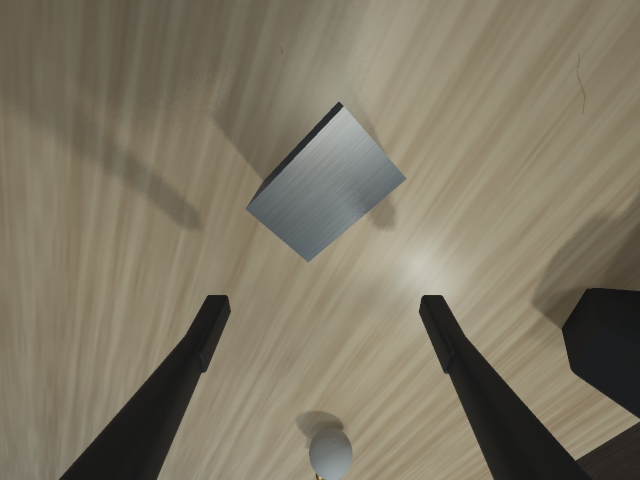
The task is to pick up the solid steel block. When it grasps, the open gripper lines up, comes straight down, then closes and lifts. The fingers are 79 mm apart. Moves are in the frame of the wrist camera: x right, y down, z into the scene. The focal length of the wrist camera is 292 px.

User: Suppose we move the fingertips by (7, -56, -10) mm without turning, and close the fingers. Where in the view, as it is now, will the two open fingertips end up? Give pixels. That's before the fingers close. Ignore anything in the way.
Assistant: (239, 164) and (446, 163)

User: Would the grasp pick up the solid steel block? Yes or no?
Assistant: Yes
